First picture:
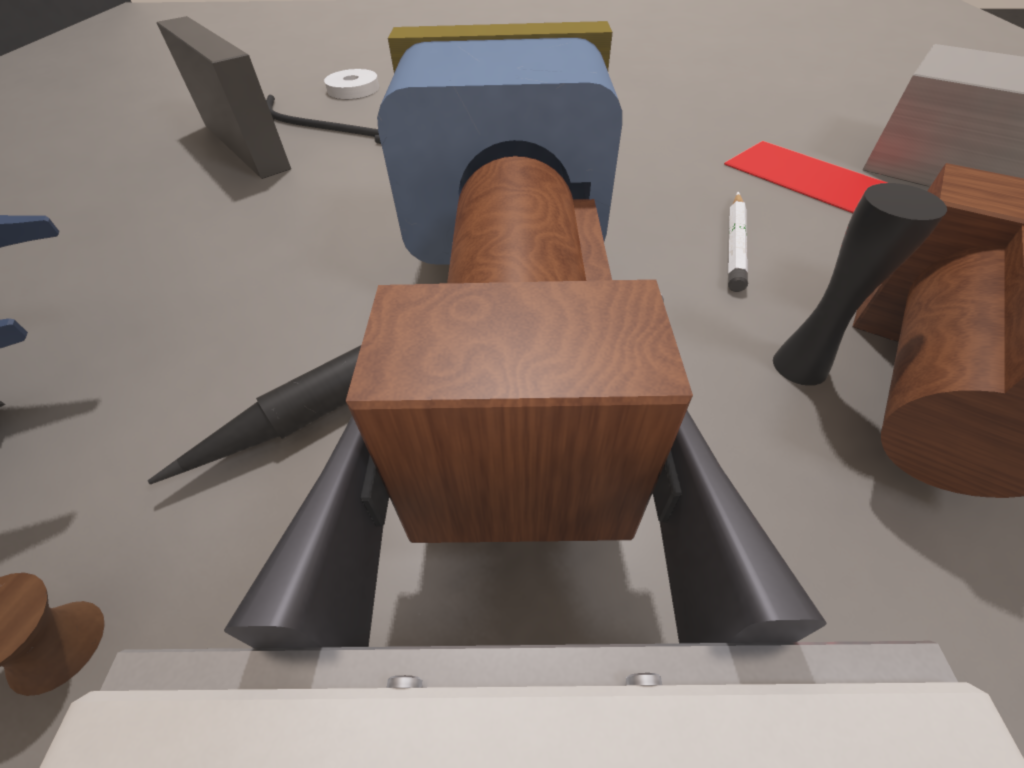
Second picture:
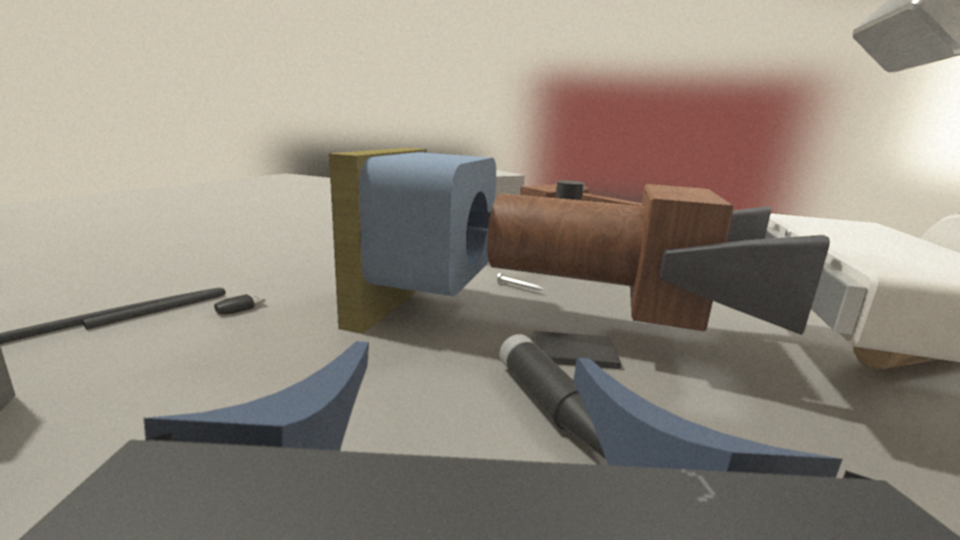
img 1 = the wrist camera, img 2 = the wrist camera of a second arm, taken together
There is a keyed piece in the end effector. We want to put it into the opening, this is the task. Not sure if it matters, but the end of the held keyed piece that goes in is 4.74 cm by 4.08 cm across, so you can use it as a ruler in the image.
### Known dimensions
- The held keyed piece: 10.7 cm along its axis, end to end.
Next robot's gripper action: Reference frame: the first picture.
It's lined up and straight, so guide it straight in.

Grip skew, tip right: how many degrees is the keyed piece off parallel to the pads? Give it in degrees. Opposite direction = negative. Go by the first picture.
0
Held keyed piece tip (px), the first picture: (515, 215)
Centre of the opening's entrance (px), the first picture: (515, 198)
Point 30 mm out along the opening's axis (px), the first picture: (516, 245)
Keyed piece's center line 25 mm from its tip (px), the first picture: (516, 257)
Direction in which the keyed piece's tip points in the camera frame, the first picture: [0.00, -0.76, 0.65]
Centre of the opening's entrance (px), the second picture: (477, 228)
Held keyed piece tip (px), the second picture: (497, 230)
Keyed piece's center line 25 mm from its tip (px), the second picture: (542, 236)
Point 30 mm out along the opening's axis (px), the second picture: (530, 234)
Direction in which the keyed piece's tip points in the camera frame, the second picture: [-0.96, -0.13, 0.26]
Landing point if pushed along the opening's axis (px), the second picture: (477, 228)
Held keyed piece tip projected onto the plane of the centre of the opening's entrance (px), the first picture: (515, 198)
